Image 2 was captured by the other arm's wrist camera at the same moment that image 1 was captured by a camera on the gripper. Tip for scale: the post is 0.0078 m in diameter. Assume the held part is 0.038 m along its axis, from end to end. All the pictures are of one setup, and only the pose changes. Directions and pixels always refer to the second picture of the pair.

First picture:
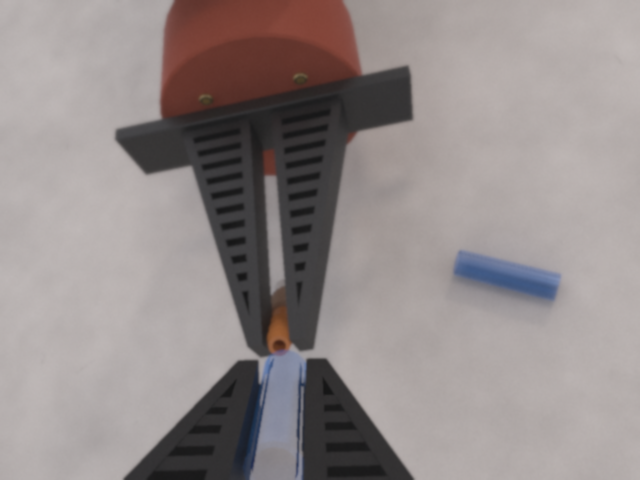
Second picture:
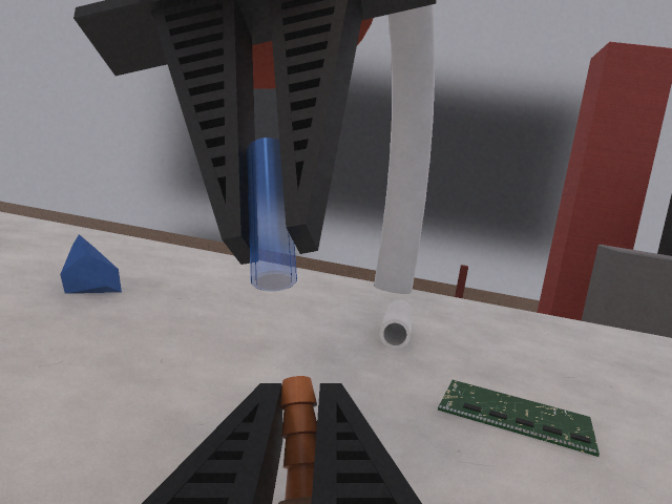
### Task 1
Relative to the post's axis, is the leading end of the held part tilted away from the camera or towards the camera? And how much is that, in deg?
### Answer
0°
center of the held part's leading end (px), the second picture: (274, 282)
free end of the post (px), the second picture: (296, 380)
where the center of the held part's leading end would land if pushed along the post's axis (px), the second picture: (279, 378)

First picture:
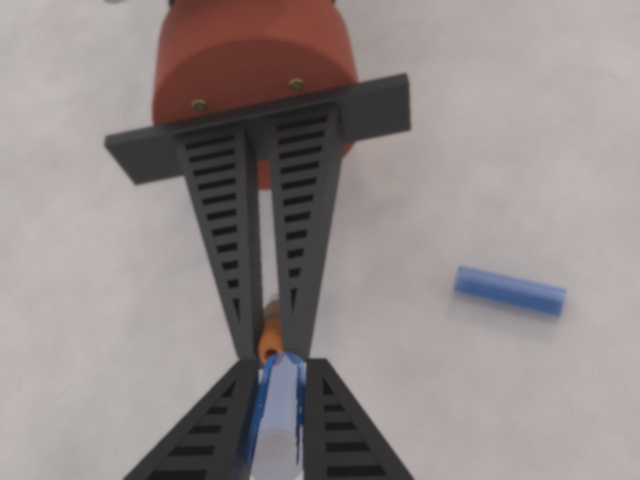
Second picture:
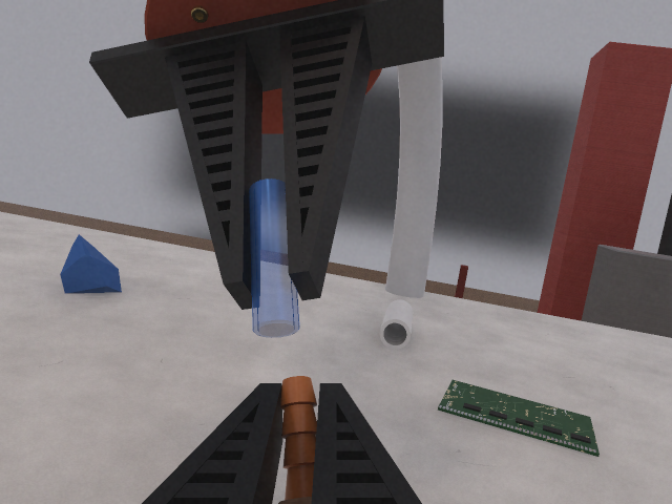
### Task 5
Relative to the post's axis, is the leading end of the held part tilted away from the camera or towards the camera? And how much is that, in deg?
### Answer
0°
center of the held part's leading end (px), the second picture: (276, 330)
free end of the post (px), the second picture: (296, 380)
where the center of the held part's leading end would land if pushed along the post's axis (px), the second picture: (279, 382)

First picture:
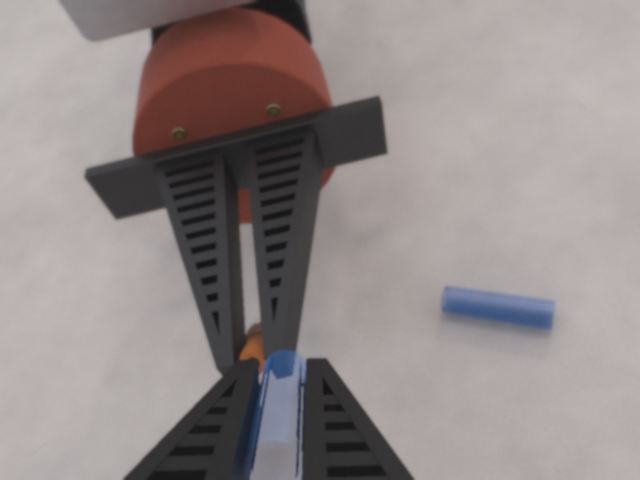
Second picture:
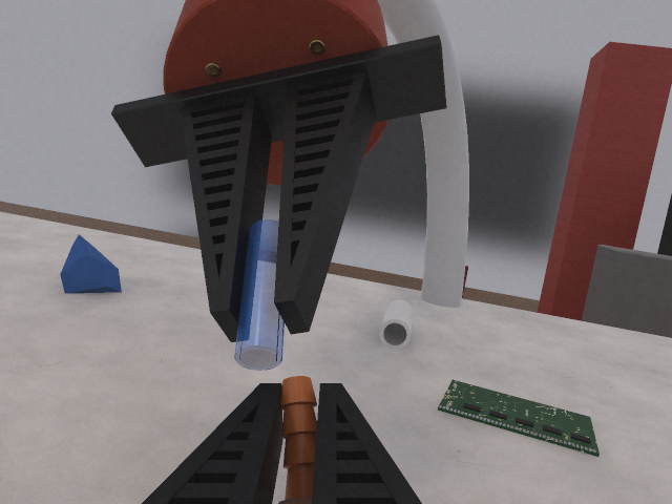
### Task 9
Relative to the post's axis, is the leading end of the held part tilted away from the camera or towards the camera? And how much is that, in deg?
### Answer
towards, 12°
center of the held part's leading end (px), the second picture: (258, 359)
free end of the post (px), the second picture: (296, 380)
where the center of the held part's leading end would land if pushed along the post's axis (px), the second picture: (259, 386)

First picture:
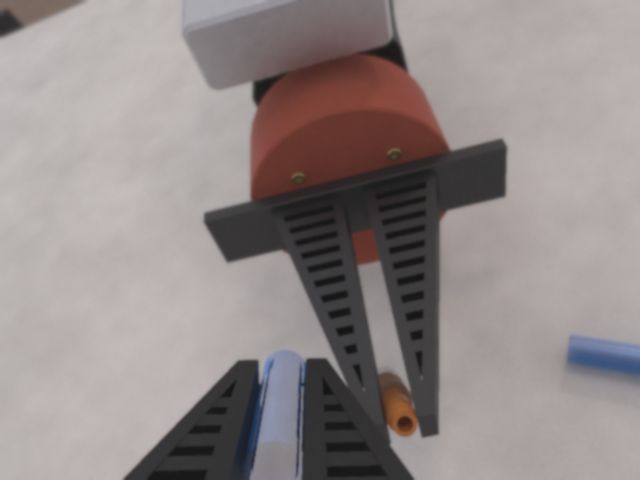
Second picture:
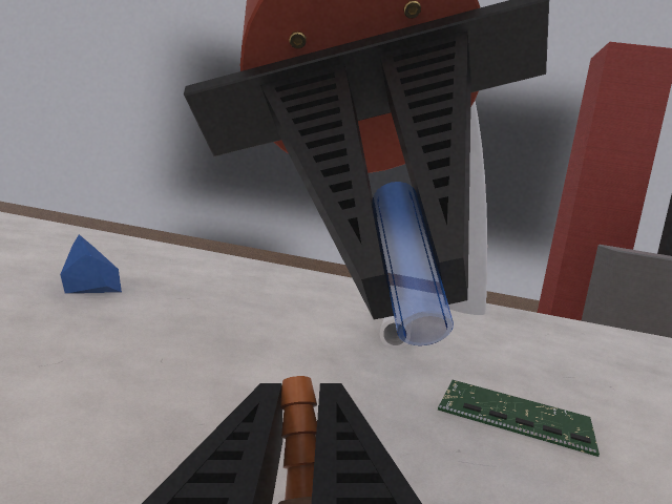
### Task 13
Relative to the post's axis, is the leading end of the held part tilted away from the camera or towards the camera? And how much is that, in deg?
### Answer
towards, 16°
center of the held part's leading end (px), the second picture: (425, 330)
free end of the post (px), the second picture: (296, 380)
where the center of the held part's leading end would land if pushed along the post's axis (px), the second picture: (427, 337)
